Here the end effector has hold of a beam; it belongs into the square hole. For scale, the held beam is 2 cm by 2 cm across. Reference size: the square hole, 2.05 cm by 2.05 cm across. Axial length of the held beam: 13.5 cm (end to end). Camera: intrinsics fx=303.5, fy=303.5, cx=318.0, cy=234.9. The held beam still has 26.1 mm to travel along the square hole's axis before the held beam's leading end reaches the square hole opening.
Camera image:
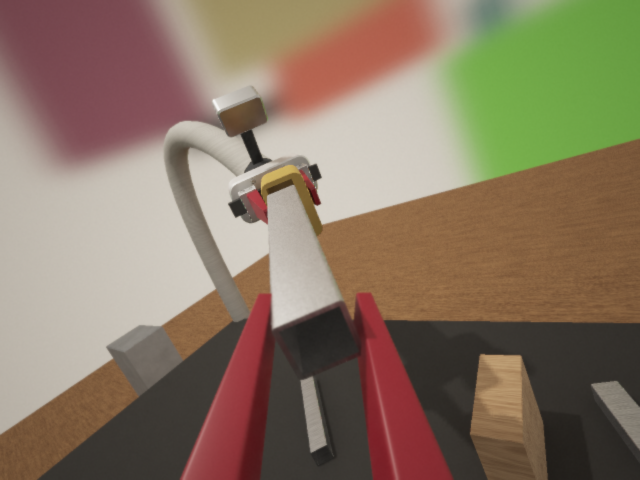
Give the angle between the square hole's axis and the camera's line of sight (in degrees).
15
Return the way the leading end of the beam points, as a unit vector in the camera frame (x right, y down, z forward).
[-0.16, -0.37, 0.92]
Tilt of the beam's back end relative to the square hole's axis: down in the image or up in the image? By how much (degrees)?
0°
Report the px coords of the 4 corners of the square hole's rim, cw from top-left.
(265, 189), (291, 178), (301, 203), (277, 213)
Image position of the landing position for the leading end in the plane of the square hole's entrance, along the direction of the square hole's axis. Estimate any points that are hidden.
(283, 194)
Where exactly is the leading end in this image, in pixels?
(286, 203)
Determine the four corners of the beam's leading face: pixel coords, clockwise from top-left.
(266, 196), (294, 184), (305, 210), (278, 222)
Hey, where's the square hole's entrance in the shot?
(284, 196)
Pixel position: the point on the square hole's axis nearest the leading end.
(286, 206)
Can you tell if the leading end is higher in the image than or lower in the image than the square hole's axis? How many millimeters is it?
1.7 mm higher
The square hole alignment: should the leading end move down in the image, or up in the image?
Down
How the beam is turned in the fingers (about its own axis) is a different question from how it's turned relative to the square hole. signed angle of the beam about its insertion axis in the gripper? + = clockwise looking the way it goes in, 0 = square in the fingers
-21°
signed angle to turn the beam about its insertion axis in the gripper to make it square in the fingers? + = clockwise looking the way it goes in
+21°
